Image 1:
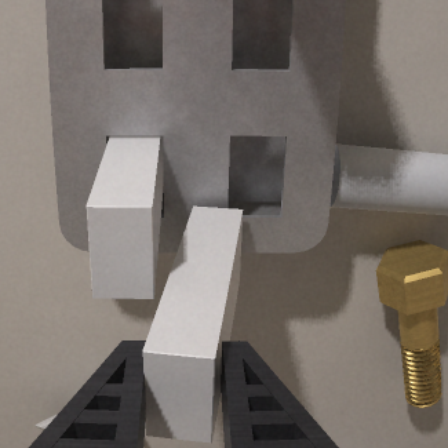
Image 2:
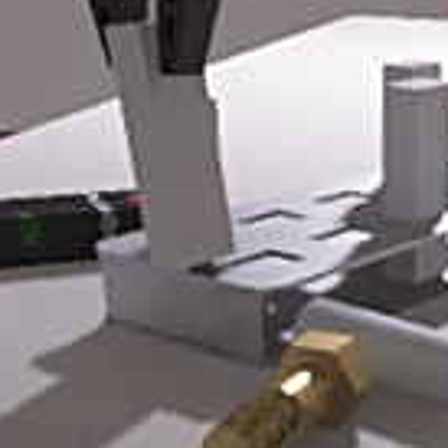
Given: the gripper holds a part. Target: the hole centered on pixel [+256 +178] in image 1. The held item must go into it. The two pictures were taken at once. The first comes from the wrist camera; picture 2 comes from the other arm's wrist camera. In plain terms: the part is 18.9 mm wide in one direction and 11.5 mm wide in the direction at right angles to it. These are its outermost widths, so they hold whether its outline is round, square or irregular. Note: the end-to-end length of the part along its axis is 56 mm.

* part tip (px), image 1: [217, 243]
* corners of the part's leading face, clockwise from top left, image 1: [193, 205], [243, 209], [239, 280], [192, 276]
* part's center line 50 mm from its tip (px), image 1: [184, 377]
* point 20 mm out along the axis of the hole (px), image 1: [266, 214]
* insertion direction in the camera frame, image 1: [0.00, -0.39, 0.92]
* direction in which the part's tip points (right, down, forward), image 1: [0.15, -0.38, 0.91]
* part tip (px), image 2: [195, 260]
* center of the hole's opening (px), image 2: [263, 261]
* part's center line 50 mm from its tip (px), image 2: [156, 48]
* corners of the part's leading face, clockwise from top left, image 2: [152, 268], [205, 252], [236, 253], [184, 269]
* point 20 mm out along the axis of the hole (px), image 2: [259, 183]
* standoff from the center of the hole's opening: 2.0 mm
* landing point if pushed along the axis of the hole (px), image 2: [195, 268]
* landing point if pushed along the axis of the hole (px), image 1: [216, 240]

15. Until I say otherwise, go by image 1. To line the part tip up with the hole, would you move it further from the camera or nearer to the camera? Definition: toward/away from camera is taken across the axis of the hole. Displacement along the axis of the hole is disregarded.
nearer

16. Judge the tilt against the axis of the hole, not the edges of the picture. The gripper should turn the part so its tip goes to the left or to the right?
So the tip goes to the left.

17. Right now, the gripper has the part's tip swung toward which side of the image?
Right

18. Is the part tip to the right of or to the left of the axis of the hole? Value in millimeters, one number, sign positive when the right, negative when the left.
-11.6

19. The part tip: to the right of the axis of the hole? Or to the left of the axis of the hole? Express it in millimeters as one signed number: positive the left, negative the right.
11.6

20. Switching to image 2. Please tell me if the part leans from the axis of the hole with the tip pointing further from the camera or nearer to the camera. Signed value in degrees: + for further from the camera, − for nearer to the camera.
-5.9

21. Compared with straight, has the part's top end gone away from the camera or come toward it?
Away
